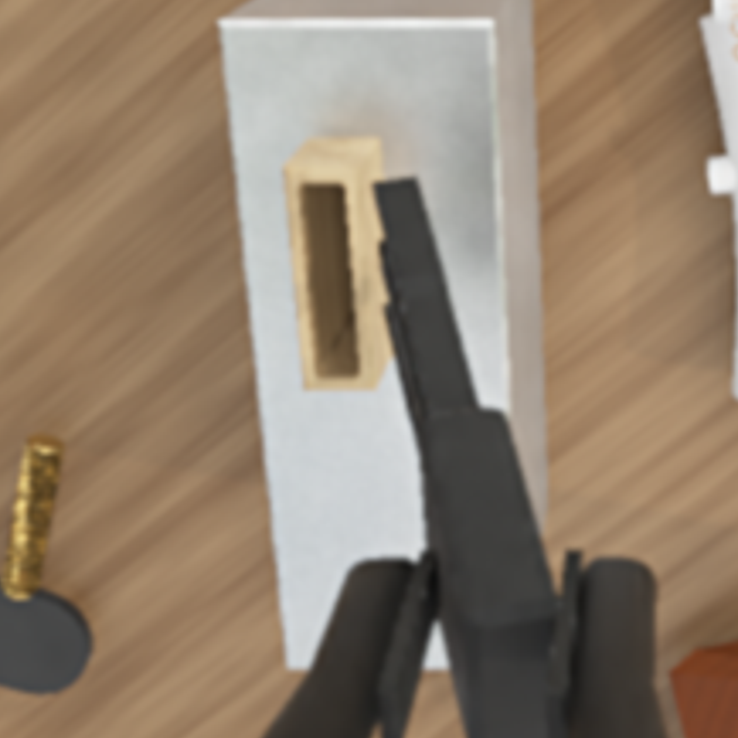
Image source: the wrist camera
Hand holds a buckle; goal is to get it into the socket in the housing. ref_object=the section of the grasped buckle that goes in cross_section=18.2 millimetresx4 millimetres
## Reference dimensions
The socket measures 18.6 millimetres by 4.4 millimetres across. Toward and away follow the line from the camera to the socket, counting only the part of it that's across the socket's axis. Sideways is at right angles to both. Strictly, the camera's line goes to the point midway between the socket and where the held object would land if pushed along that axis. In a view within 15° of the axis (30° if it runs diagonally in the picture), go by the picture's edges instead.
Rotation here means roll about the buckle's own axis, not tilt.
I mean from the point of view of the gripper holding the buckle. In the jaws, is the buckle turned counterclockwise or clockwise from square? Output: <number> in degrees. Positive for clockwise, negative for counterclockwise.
4

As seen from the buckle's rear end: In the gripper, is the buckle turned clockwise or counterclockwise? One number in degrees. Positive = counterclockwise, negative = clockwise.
-4

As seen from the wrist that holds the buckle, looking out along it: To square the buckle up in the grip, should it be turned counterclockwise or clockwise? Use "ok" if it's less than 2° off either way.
Counterclockwise

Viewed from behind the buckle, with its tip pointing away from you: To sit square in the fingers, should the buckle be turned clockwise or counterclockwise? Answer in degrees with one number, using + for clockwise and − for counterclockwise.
-4
